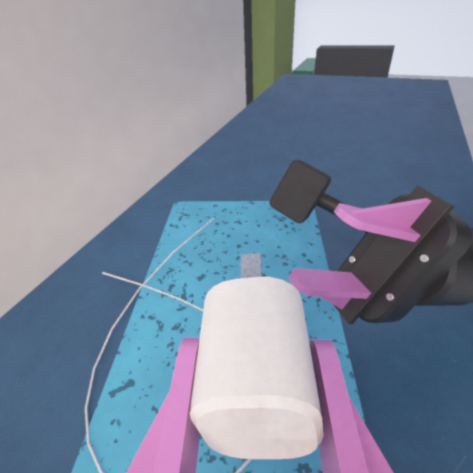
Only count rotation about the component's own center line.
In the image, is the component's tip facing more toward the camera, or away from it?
Away

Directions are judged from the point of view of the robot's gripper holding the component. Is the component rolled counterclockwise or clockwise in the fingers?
Counterclockwise
